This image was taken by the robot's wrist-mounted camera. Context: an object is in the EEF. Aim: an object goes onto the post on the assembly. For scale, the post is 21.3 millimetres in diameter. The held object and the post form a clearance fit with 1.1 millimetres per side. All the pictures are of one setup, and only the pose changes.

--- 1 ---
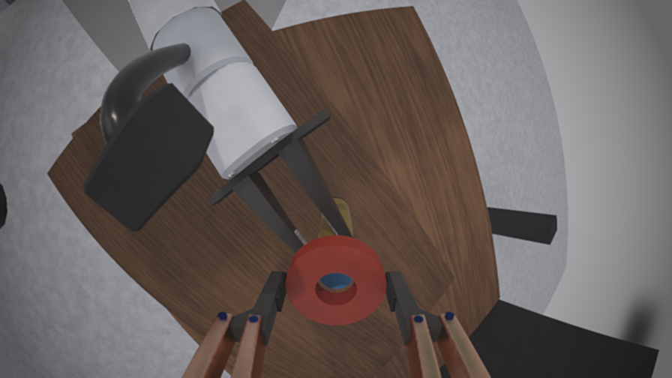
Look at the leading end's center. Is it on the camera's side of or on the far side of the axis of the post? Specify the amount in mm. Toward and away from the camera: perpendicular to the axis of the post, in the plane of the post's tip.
0.0 mm
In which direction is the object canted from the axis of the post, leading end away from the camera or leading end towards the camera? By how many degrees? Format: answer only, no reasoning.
0 degrees
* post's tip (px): [336, 275]
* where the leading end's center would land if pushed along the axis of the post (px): [336, 275]
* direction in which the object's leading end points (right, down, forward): [0.00, -0.25, 0.97]

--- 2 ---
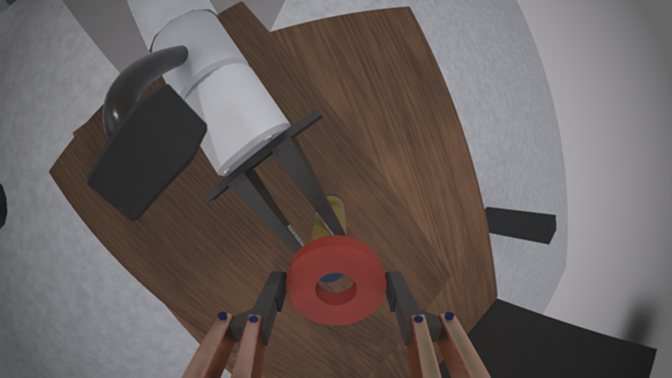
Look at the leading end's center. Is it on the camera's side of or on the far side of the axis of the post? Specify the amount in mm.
far side, 0.9 mm
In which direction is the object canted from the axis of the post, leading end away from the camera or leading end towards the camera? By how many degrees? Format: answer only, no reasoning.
0 degrees
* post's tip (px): [327, 268]
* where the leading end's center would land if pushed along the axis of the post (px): [336, 270]
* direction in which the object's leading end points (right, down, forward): [0.00, -0.25, 0.97]

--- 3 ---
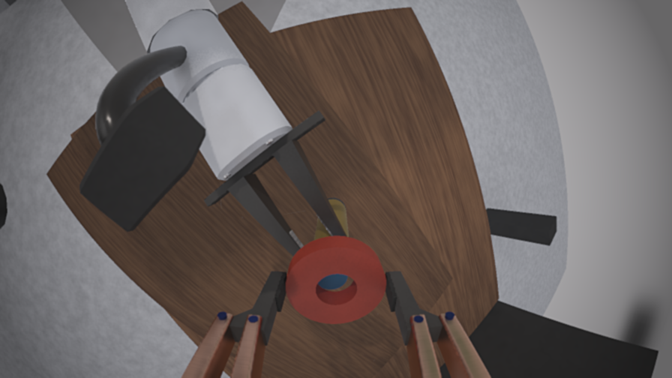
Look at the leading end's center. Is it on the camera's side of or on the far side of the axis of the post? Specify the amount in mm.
camera's side, 1.1 mm
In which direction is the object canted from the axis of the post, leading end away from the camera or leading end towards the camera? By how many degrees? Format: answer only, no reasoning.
towards, 3 degrees
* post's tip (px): [330, 275]
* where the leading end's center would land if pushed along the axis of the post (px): [335, 274]
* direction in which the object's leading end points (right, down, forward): [-0.06, -0.30, 0.95]

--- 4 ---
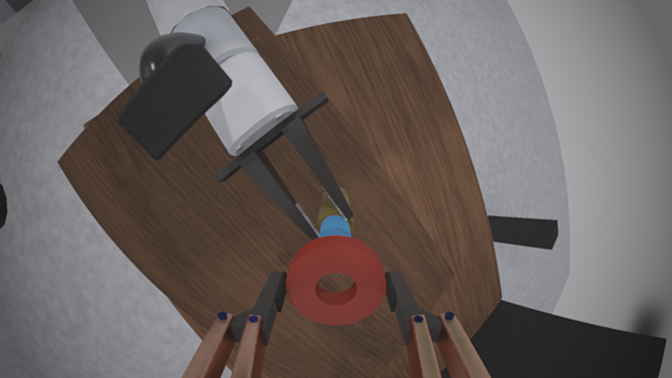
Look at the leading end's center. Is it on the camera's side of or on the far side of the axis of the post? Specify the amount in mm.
far side, 16.4 mm
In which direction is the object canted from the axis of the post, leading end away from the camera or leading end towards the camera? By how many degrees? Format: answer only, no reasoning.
towards, 3 degrees
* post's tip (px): [335, 242]
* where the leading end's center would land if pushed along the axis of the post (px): [336, 264]
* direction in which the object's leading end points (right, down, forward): [0.00, -0.25, 0.97]

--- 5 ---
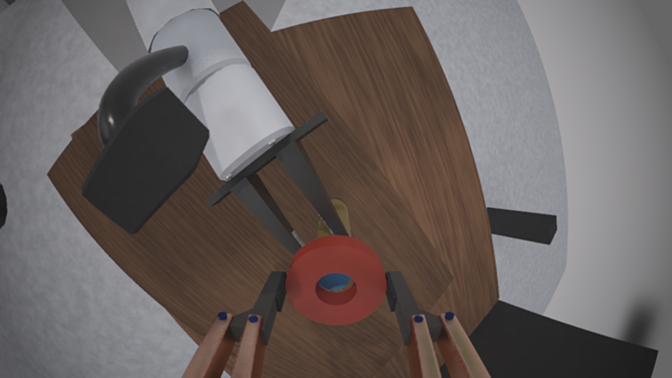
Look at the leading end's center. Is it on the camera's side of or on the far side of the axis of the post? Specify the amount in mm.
camera's side, 1.0 mm
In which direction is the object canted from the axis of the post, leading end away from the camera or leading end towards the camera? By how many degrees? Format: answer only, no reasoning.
0 degrees
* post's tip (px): [333, 276]
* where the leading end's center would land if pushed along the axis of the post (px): [336, 275]
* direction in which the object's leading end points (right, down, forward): [0.00, -0.25, 0.97]

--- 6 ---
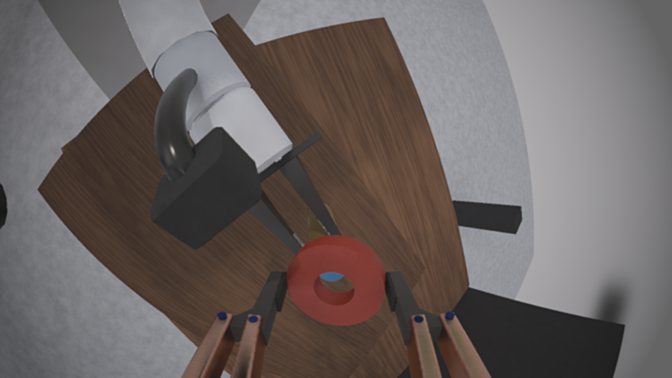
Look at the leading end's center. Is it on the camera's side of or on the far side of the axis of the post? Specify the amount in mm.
camera's side, 14.3 mm
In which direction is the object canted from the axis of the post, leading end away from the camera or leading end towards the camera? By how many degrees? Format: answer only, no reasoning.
away, 5 degrees
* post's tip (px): [332, 269]
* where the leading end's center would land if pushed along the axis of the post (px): [331, 252]
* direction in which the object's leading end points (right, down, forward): [0.20, -0.24, 0.95]

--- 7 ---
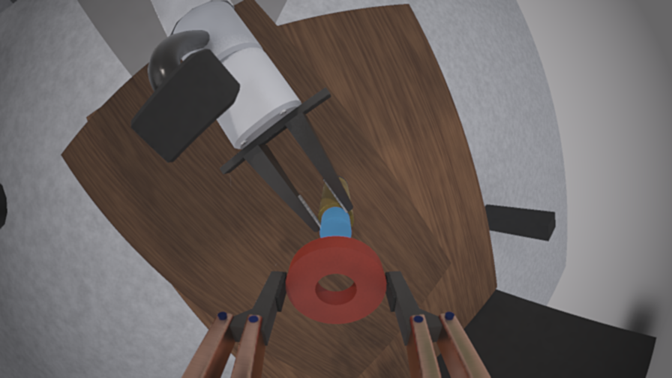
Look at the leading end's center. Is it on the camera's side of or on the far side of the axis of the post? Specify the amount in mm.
far side, 16.8 mm
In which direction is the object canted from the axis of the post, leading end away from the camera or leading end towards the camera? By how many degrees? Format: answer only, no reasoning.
towards, 3 degrees
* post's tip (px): [335, 233]
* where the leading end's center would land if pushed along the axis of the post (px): [336, 254]
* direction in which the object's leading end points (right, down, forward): [0.00, -0.30, 0.95]
